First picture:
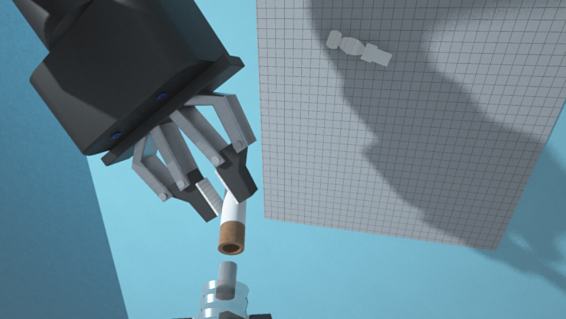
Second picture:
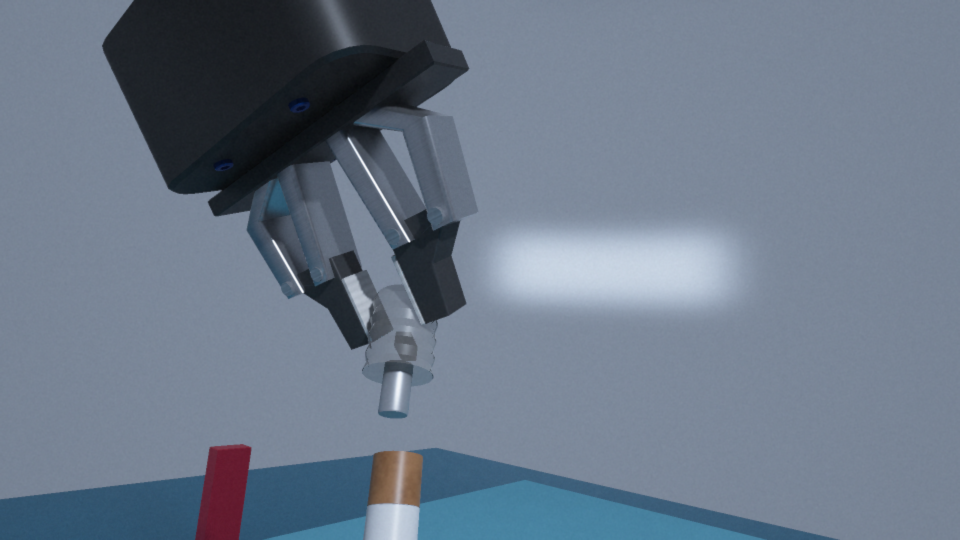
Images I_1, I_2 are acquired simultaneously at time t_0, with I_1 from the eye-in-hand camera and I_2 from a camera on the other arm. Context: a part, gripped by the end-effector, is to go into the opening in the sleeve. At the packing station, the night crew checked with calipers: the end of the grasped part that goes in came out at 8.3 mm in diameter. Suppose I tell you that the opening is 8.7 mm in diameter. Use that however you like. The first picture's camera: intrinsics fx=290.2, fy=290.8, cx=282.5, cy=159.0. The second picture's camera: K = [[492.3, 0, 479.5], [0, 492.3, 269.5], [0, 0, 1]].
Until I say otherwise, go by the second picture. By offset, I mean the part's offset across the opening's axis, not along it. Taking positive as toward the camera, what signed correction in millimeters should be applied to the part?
-3 mm

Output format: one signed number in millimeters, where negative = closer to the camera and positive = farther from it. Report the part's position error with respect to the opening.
-3

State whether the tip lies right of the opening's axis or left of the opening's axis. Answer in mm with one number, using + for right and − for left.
-3

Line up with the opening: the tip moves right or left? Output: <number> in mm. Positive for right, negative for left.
3

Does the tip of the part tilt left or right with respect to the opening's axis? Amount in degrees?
left, 1°

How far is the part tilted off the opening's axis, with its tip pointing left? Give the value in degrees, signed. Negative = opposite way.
1
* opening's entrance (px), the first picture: [231, 248]
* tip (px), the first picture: [228, 265]
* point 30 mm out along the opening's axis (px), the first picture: [225, 313]
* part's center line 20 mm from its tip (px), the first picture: [223, 310]
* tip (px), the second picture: [392, 414]
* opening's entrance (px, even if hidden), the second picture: [398, 456]
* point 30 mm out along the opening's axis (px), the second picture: [408, 352]
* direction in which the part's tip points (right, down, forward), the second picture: [-0.03, 0.85, -0.52]
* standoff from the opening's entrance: 10 mm
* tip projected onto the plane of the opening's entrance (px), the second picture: [388, 453]
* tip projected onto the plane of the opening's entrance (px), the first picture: [230, 245]
